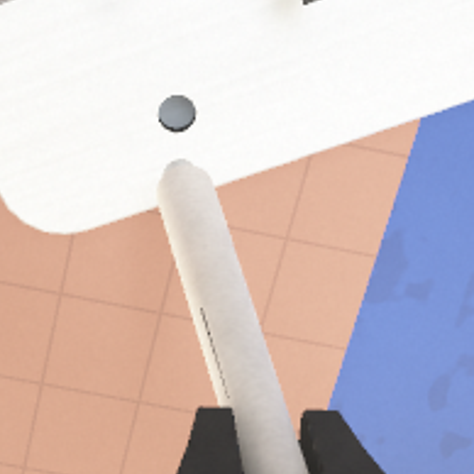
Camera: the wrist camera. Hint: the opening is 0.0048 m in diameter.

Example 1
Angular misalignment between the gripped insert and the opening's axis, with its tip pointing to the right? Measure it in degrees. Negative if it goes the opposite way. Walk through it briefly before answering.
Tip at (179, 175)
50 mm back along its center line: (246, 387)
If it were straight, that would be at (203, 359)
The difference has a component of 39.1 px to the right
At about 11.65 px/mm, that's 39.1 / 11.65 = 3.4 mm
Its back end leans asin(3.4 / 50) = 4° that way, so its tip points to the left
Answer: -4

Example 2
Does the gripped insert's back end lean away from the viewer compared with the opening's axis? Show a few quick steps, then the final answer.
Tip at (179, 175)
50 mm back along its center line: (246, 387)
If it were straight, that would be at (203, 359)
The difference has a component of 35.4 px away from the viewer
At about 10.38 px/mm, that's 35.4 / 10.38 = 3.4 mm
Its back end leans asin(3.4 / 50) = 4° that way, so its tip points toward the viewer
Answer: Yes

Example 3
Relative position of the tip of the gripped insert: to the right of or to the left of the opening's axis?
Left

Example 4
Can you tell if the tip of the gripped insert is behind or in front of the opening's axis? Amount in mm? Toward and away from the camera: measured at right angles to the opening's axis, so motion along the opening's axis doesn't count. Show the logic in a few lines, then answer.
Tip at (179, 175), opening at (177, 113)
Gap along the axis ≈ 13.5 mm
Pushed straight in, it lands at (175, 141)
Its miss has a component of 26.8 px away from the viewer
Scale that way ≈ 7.85 px/mm
Offset = 26.8 / 7.85 = 3.4 mm
Answer: Behind, 3.4 mm
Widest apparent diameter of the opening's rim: 39 px
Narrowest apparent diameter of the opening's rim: 37 px
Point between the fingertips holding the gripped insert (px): (264, 435)
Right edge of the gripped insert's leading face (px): (197, 172)
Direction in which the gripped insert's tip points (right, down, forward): [-0.06, -0.53, 0.85]
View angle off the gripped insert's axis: 22°
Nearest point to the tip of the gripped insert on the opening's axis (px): (181, 146)
